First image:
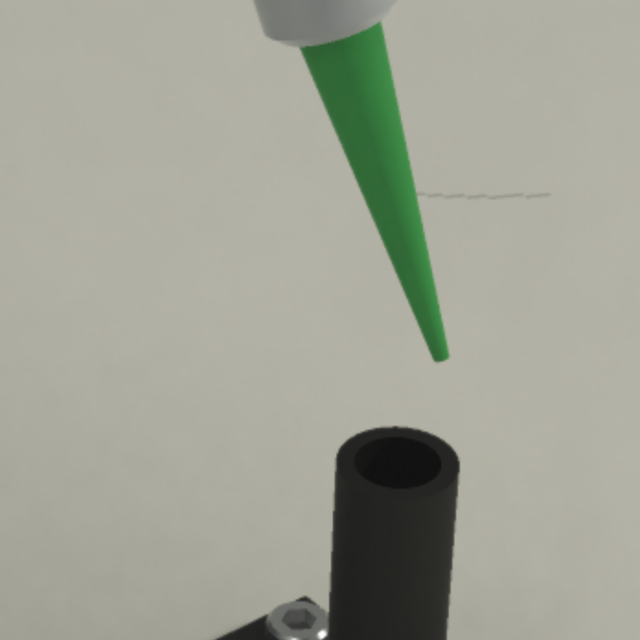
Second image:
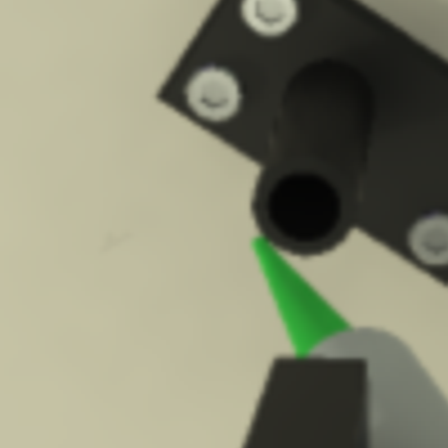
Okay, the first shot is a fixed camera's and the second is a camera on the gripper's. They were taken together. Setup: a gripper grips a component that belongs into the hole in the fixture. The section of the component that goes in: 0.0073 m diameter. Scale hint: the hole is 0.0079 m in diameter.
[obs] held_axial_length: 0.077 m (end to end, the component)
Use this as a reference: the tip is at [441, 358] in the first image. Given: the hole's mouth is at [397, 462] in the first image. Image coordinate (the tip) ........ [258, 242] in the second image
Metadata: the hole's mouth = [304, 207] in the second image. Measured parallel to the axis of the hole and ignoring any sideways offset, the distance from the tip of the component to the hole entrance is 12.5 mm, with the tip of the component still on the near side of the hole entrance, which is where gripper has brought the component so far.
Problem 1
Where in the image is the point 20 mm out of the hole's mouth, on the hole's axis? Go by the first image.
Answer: [409, 273]
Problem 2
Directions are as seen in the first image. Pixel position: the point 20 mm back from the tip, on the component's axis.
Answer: [376, 150]
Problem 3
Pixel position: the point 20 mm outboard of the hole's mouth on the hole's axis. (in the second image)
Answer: [287, 277]
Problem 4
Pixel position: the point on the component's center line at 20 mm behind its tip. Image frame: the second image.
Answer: [314, 327]
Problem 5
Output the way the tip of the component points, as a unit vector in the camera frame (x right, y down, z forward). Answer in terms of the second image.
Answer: [-0.33, -0.48, 0.81]
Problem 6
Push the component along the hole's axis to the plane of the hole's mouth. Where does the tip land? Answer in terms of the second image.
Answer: [271, 200]
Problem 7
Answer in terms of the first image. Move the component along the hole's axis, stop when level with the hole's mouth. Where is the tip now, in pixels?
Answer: [433, 474]
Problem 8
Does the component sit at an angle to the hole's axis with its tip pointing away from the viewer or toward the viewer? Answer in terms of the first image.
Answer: toward
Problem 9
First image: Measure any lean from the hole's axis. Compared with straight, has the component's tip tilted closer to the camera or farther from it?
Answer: Closer to the camera.
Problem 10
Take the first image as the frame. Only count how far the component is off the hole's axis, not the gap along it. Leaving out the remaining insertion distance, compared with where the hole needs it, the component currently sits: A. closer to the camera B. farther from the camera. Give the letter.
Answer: A
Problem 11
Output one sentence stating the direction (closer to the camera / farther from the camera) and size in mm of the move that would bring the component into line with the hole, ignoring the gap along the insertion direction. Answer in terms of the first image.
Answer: Move it 1.5 mm farther from the camera.
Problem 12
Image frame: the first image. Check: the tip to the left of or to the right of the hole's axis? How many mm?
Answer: 3.2 mm right
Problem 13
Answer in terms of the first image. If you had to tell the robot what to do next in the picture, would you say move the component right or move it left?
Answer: I'd say move it left.
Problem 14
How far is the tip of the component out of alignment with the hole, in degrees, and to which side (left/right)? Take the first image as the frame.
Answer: 19 degrees, right
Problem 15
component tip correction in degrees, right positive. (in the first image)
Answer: -19
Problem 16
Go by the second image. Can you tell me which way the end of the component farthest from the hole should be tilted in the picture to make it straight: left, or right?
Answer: Left
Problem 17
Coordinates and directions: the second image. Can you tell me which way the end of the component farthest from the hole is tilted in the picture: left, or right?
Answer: Right
